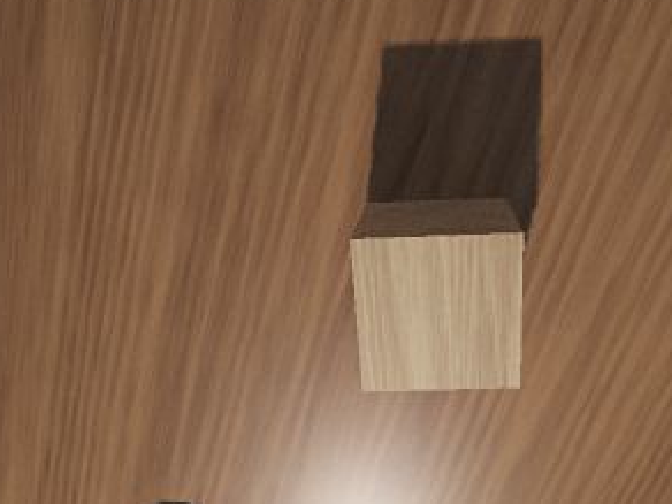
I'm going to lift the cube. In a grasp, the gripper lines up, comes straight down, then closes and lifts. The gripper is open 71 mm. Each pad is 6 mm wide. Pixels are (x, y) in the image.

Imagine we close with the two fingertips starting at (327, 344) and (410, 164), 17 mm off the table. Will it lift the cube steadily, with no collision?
No.
